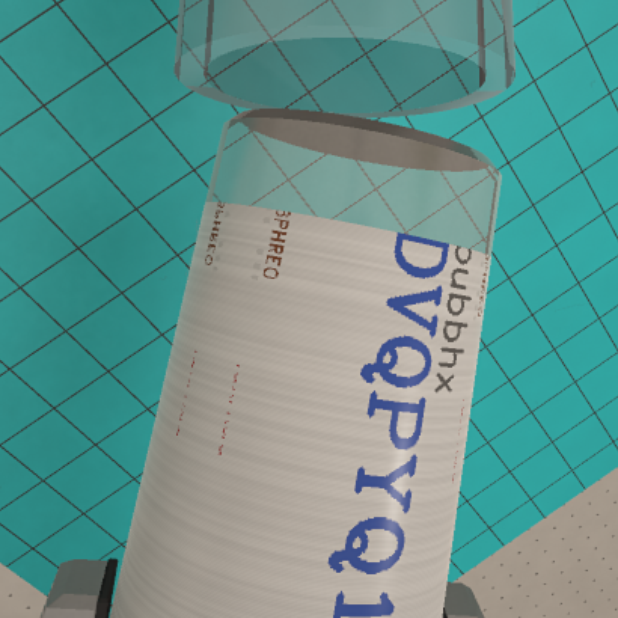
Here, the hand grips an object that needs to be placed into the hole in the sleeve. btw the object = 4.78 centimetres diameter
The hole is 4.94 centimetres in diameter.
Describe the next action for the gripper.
Tilt the object's tail end 10° right, pivoting on its leading end. Shift the object 3.3 mm left and 1.5 mm away from the camera. Then slide it straight in.

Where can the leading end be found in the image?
(362, 143)

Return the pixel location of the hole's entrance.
(344, 81)

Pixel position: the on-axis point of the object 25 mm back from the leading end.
(335, 291)

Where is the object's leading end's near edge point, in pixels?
(364, 118)

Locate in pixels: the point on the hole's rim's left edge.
(206, 80)

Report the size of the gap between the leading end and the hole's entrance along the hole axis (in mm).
11.3 mm

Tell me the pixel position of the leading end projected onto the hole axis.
(343, 144)

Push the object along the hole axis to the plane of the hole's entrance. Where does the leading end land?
(363, 79)
